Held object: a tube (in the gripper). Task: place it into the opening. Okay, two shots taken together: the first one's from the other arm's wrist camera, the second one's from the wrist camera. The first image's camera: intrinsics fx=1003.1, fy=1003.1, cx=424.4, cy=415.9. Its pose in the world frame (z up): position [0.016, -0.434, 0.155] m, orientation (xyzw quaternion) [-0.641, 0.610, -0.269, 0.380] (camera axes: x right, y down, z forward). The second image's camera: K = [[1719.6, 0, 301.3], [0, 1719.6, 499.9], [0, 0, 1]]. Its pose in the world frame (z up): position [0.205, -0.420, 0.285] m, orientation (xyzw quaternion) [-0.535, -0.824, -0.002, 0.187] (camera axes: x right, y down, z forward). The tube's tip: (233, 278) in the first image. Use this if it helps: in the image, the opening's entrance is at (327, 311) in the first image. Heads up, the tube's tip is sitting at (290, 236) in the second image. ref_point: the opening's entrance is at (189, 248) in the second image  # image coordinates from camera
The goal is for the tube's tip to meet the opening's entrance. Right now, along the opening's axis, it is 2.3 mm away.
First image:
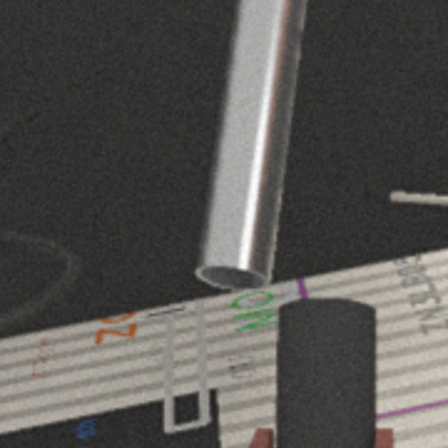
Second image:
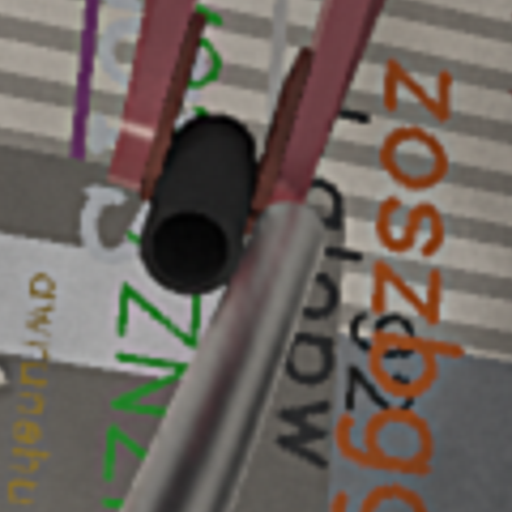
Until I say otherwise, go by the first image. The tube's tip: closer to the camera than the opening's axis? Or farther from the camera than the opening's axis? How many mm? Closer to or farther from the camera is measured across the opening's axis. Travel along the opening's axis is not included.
Closer, 5 mm
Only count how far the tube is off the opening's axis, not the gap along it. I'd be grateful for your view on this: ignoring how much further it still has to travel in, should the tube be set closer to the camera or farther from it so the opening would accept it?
farther
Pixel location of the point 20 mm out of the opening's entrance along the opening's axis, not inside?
(329, 158)
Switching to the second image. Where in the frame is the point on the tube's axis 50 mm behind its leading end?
(211, 428)
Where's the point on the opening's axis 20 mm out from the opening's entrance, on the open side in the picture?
(172, 315)
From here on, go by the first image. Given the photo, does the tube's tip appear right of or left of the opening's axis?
Left
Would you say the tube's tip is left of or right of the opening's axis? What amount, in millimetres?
Left, 11 mm
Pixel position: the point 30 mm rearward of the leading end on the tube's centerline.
(265, 47)
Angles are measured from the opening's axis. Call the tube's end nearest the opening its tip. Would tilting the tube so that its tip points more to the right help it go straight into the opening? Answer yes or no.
yes
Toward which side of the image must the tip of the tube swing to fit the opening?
Right
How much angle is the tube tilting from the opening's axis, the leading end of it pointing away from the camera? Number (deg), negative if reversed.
-1
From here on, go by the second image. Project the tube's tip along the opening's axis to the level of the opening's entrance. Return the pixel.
(290, 229)
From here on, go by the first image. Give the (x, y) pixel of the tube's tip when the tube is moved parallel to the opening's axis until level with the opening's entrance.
(232, 297)
